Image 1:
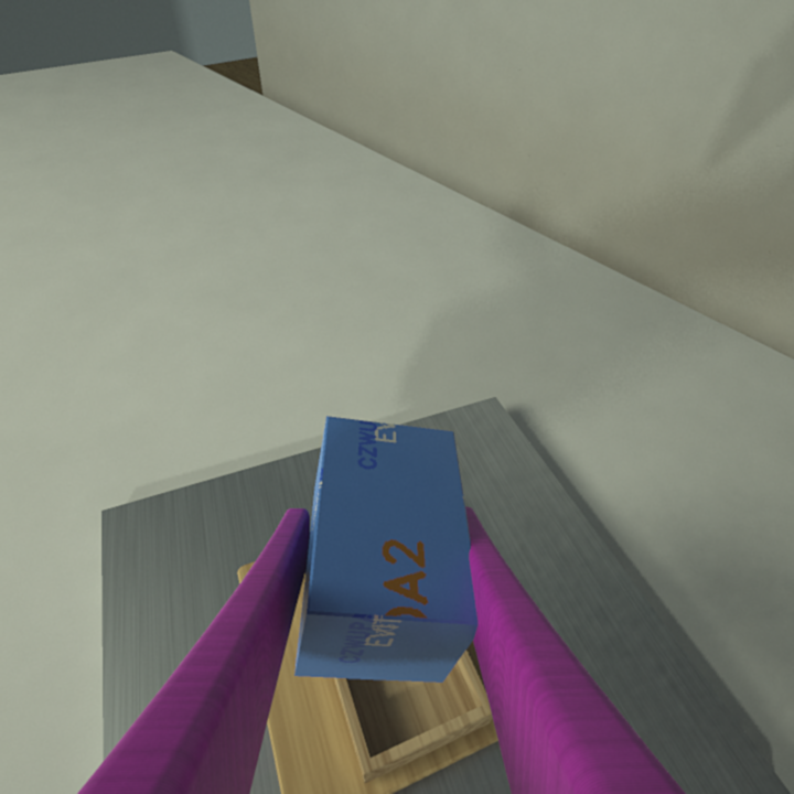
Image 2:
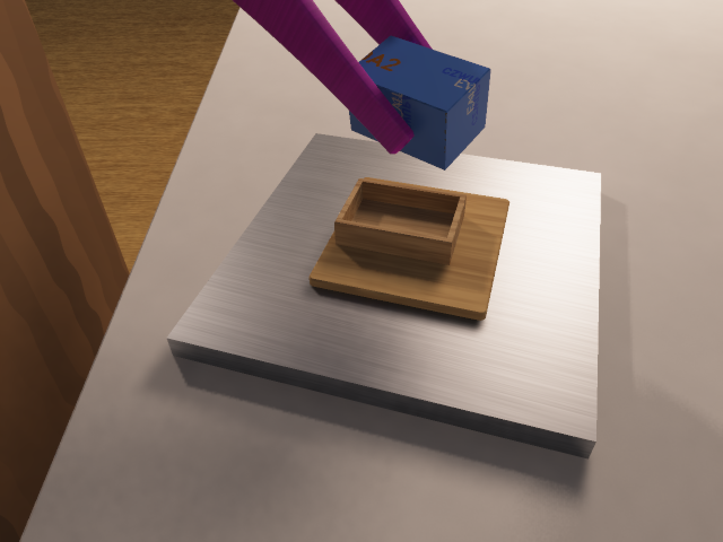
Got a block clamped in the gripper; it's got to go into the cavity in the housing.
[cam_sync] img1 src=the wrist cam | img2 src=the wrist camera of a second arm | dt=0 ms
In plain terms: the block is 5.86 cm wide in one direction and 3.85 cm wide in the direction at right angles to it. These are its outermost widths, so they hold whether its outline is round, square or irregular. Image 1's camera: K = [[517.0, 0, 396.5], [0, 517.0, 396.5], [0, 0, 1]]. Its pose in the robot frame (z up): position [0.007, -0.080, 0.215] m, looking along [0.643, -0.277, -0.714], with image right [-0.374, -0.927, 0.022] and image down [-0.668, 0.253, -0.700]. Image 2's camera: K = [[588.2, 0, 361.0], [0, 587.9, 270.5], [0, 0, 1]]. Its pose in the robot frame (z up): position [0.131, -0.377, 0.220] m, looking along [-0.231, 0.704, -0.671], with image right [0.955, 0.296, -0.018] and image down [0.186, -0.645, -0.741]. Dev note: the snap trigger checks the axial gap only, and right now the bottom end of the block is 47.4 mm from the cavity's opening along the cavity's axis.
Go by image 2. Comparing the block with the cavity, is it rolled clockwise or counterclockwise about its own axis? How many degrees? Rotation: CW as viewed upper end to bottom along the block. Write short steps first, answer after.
Across its bottom, its midline runs from [373, 111] to [464, 148]
Matched to the cavity, that would run from [365, 123] to [471, 136]
So it's rolled about 21° clockwise
=> Clockwise, 21°

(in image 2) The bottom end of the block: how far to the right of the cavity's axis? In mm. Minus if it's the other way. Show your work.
Bottom at [417, 129], cavity at [402, 208]
Gap along the axis ≈ 47.4 mm
Pushed straight in, it lands at [413, 203]
Its miss has a component of 11.2 px right
Scale that way ≈ 1.74 px/mm
Offset = 11.2 / 1.74 = 6.4 mm
=> 6.4

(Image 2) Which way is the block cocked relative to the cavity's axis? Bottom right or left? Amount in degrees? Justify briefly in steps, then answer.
Bottom at [417, 129]
30 mm back along its center line: [416, 80]
If it were straight, that would be at [420, 74]
The difference has a component of 3.3 px left
At about 2.05 px/mm, that's 3.3 / 2.05 = 1.6 mm
Its upper end leans asin(1.6 / 30) = 3° that way, so its bottom points right
=> Right, 3°

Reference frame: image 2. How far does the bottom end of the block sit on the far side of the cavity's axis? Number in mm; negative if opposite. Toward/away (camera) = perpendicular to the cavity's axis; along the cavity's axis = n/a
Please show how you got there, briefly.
Image 2: bottom at [417, 129], cavity at [402, 208]
Image 1: bottom at [370, 574], cavity at [393, 640]
Let g be the gap along the axis, d the offset away from image 2's camera, and s the offset to the right in image 2
s ≈ 6.4 mm
In image 2 it looks 41.3 mm out along the axis: 0.81 g + 0.59 d - 0.01 s = 41.3
In image 1 it looks 17.6 mm out along the axis: 0.33 g - 0.57 d + 0.75 s = 17.6
Solving: g = 47.4 mm, d = 5.0 mm
=> 5.0

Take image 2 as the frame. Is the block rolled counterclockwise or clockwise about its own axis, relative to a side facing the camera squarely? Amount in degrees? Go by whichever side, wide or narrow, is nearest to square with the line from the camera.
Clockwise, 35°

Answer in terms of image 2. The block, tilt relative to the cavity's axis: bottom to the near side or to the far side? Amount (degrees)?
Far side, 10°

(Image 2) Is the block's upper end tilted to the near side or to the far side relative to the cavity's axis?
Near side
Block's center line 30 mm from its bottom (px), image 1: [390, 517]
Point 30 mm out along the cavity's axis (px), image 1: [395, 606]
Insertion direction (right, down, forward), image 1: [-0.02, 0.70, 0.71]
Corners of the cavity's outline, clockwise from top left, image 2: [362, 181], [460, 196], [447, 238], [341, 219]
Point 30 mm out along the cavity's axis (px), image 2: [403, 162]
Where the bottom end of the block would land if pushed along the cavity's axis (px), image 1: [372, 633]

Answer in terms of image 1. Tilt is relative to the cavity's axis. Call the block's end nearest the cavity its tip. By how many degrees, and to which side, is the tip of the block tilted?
10° to the left

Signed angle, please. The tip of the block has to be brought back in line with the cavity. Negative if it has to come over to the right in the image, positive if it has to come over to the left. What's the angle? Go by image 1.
-10°
